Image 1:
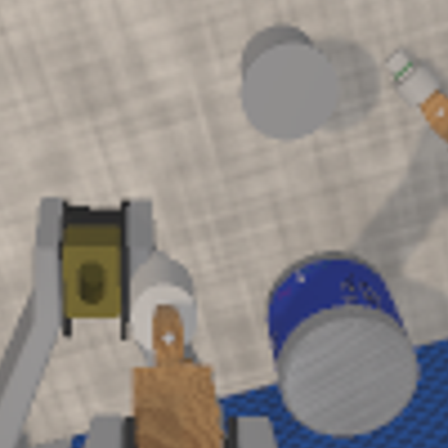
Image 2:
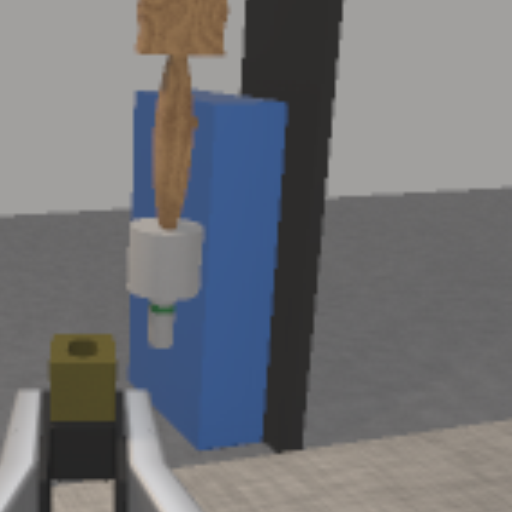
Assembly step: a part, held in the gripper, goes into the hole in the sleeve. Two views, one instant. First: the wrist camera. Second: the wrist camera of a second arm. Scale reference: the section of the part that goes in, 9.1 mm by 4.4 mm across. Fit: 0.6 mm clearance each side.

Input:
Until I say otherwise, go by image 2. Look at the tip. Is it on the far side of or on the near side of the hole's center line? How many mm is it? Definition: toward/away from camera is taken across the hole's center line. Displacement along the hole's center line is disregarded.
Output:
4.1 mm to the far side
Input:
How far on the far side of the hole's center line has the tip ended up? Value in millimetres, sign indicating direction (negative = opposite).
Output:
+4.1
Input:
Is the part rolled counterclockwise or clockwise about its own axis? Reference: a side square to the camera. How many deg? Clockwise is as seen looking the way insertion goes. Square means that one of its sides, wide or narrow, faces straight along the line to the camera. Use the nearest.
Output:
Unclear from this view: somewhere between 5° clockwise and 31° counterclockwise. I'd look again from closer, or from another side.
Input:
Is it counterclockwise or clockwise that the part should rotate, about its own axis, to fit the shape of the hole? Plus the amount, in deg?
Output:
Can't tell exactly from this view: probably between 21° clockwise and 7° counterclockwise. A closer look or another angle would help.
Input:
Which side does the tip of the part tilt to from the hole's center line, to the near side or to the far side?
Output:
far side
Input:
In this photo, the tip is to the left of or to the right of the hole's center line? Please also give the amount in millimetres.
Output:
14.4 mm right
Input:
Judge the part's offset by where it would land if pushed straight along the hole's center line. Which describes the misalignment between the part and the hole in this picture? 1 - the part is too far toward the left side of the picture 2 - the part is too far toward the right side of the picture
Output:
2
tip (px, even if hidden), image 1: [159, 269]
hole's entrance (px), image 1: [91, 283]
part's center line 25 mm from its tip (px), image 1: [165, 327]
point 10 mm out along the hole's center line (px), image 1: [89, 303]
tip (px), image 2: [159, 340]
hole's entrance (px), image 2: [82, 348]
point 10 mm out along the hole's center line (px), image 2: [82, 295]
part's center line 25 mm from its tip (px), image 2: [167, 209]
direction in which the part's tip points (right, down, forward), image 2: [-0.03, 0.94, 0.35]
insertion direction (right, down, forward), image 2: [0.00, 0.95, 0.32]
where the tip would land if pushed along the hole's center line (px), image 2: [159, 342]
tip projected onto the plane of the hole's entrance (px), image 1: [159, 268]
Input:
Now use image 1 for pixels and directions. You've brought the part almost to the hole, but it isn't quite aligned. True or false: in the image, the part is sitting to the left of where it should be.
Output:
False
